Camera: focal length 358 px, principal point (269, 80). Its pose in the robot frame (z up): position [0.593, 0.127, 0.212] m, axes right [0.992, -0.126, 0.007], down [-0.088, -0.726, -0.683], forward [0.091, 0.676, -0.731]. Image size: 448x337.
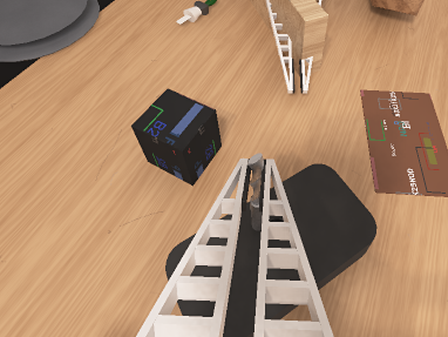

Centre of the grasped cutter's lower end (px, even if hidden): (258, 224)
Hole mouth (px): (276, 226)
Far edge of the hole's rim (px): (276, 218)
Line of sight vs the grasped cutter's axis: 21 deg
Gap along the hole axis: 0.3 mm
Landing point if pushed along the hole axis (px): (258, 225)
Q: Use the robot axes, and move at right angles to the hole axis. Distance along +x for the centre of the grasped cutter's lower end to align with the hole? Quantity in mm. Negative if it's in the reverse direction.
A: 9.8
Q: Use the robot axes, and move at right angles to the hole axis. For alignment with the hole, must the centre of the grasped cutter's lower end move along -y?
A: Yes
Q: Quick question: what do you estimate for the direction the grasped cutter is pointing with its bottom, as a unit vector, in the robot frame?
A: [0.00, 0.00, -1.00]
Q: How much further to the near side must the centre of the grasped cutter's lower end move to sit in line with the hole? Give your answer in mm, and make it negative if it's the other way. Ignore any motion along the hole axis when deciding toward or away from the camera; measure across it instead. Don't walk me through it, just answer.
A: 0.8
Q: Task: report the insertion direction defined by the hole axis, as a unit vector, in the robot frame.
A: [0.00, 0.00, -1.00]
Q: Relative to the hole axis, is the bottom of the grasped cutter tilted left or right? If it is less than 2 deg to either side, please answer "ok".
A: ok
